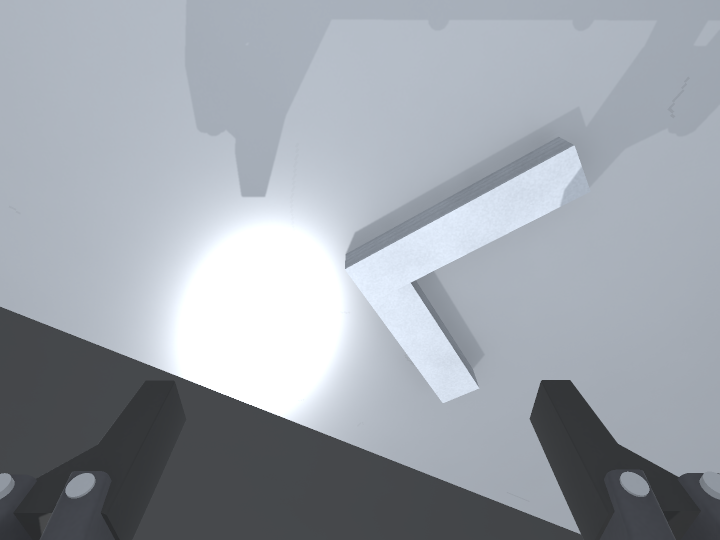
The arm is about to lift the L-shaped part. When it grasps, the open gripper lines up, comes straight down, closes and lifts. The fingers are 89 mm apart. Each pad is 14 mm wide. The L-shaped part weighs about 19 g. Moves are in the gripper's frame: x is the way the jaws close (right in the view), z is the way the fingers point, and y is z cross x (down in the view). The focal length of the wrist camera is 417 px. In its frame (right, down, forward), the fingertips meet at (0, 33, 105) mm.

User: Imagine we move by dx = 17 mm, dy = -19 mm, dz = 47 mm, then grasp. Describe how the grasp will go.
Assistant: It's held firmly, and lifts cleanly.
